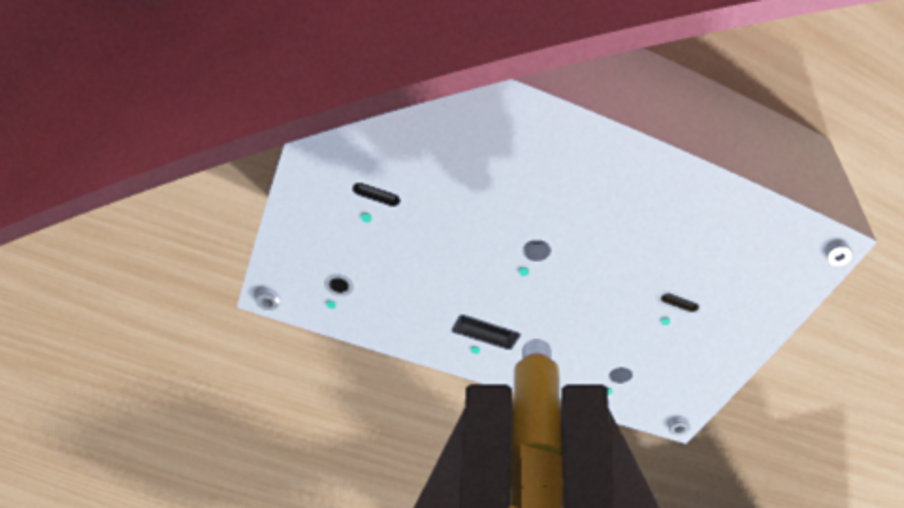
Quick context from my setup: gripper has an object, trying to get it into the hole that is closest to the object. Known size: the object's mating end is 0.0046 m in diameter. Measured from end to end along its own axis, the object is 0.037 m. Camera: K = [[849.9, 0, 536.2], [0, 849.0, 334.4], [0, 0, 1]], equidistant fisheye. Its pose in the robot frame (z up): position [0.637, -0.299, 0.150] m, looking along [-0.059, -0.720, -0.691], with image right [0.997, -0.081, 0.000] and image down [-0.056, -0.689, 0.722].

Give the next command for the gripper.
It's lined up and straight, so guide it straight in.

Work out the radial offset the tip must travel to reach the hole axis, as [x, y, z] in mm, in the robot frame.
[0.0, 0.0, 0.0]

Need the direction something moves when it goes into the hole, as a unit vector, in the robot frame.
[0.00, 0.00, -1.00]

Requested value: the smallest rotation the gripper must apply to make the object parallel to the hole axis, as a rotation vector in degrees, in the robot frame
[0, 0, 0]

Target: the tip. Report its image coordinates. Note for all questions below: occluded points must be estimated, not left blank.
[536, 348]

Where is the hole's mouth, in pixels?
[536, 250]

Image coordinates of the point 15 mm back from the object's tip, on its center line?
[536, 422]

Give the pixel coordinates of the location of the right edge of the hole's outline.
[551, 250]

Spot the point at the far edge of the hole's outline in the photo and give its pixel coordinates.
[536, 261]

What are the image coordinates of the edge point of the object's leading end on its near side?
[536, 338]

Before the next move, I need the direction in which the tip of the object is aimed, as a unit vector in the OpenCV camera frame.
[0.00, -0.72, 0.69]

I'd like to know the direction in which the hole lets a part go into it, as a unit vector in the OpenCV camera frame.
[0.00, -0.72, 0.69]

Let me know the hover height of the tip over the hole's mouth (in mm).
23.8

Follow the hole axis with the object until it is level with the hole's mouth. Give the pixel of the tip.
[536, 250]

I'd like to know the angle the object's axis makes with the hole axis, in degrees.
0.0
